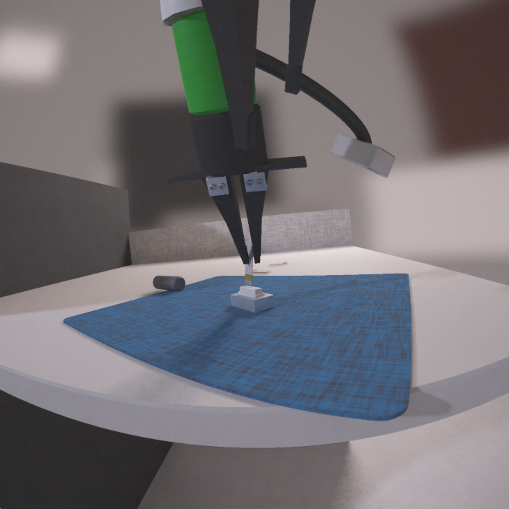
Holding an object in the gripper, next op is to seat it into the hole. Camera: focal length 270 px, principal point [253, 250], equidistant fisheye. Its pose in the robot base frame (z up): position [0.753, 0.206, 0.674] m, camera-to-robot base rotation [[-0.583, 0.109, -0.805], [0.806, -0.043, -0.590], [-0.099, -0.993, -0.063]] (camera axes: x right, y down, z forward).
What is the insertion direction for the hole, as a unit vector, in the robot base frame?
[0.00, 0.00, -1.00]
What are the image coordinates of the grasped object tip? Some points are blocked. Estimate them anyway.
[248, 283]
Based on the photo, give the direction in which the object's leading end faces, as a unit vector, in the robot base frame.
[0.13, -0.07, -0.99]
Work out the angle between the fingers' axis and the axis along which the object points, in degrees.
38 degrees
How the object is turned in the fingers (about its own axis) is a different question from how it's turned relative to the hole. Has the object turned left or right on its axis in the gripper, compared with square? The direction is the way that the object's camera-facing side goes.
Right
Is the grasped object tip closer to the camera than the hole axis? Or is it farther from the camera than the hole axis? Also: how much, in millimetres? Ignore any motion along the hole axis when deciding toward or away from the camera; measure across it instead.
Hard to tell from this view: probably between 12 mm closer and 10 mm farther. I'd look again from closer, or from another side.
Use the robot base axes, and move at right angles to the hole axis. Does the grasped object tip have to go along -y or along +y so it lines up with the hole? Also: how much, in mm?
+y, 3 mm
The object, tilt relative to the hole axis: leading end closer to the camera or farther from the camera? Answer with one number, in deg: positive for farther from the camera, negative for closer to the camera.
-3
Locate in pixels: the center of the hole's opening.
[250, 287]
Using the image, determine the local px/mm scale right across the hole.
1.0
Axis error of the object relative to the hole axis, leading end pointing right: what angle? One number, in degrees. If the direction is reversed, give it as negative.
-8
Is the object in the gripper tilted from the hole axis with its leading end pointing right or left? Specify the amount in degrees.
Left, 8 degrees
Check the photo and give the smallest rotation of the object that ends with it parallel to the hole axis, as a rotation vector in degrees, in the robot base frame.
[4, 8, 0]
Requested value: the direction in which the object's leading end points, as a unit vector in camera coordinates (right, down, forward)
[-0.04, 1.00, 0.00]
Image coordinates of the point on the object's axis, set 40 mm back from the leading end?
[249, 244]
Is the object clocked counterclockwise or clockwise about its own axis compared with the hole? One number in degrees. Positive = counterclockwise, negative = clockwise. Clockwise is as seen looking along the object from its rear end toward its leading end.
-13
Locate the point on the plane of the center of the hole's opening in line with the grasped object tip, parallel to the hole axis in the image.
[248, 287]
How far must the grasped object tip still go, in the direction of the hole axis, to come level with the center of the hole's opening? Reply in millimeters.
3 mm
